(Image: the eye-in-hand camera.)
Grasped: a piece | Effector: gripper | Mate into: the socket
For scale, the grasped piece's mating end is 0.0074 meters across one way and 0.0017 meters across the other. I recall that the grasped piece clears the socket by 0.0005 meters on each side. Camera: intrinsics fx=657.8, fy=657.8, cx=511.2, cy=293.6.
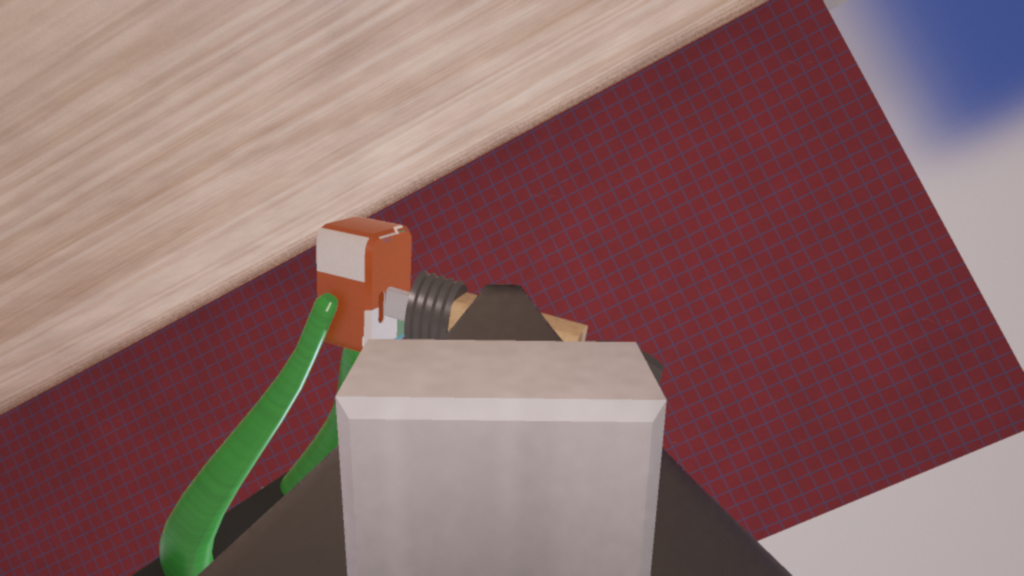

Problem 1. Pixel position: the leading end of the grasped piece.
[387, 301]
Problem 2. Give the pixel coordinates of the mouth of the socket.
[381, 307]
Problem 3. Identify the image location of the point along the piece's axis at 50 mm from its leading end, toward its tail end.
[588, 359]
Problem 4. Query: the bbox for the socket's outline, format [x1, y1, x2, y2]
[378, 291, 385, 323]
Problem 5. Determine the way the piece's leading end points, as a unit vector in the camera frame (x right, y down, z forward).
[-0.93, -0.25, 0.26]
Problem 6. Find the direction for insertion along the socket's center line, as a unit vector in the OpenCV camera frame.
[-0.90, -0.20, 0.39]
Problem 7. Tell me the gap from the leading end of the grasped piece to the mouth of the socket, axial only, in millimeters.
5 mm
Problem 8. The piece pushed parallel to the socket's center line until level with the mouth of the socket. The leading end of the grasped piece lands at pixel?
[369, 296]
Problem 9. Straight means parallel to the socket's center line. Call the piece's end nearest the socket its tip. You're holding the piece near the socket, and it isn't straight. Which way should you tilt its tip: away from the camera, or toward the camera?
away
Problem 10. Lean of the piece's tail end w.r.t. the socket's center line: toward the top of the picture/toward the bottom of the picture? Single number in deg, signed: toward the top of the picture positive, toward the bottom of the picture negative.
-2
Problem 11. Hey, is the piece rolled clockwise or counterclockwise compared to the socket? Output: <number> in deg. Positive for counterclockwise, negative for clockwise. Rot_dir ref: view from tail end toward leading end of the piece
0
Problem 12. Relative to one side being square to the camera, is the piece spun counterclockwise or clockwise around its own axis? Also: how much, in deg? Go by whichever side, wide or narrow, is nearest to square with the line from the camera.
counterclockwise, 25 degrees
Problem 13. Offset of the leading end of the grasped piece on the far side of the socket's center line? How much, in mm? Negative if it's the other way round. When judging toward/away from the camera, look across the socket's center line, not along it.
-6
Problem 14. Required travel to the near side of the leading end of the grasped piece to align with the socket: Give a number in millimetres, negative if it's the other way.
-6
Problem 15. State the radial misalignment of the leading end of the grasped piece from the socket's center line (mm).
7 mm
